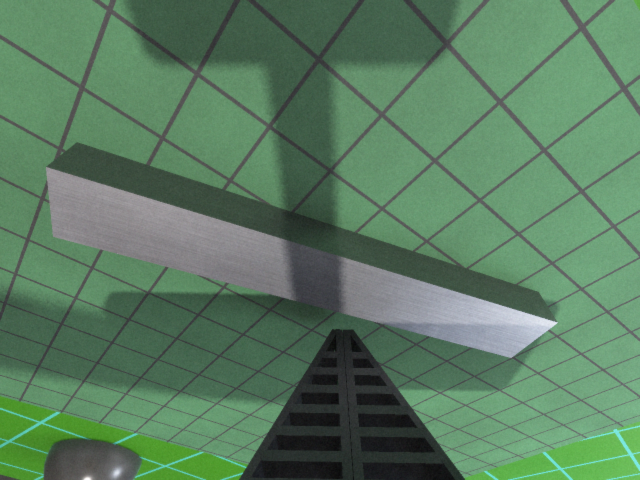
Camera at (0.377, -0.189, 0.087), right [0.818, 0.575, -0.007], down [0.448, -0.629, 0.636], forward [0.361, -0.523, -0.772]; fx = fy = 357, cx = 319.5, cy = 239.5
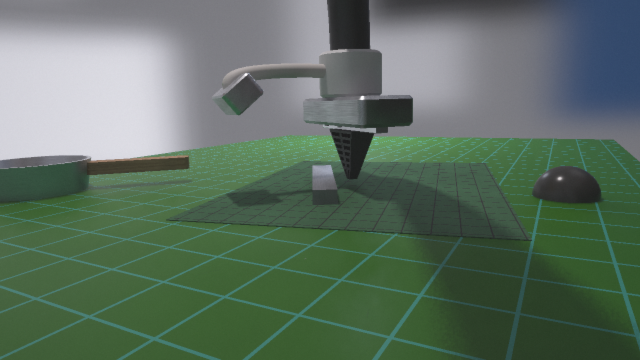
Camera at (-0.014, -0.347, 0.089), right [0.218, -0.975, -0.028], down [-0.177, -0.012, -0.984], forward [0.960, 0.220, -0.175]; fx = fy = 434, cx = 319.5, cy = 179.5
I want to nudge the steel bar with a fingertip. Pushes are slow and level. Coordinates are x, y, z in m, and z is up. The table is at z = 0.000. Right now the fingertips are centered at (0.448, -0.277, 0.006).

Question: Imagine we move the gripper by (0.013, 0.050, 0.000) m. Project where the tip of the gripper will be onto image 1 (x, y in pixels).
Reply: (471, 274)

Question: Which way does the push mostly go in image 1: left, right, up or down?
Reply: right

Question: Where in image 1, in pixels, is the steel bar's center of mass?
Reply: (330, 268)

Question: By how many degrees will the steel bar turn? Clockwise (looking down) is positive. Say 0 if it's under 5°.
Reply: -21

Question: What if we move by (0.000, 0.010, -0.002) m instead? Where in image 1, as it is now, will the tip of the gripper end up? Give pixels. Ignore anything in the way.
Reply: (358, 319)

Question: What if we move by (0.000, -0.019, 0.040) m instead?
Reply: (310, 471)
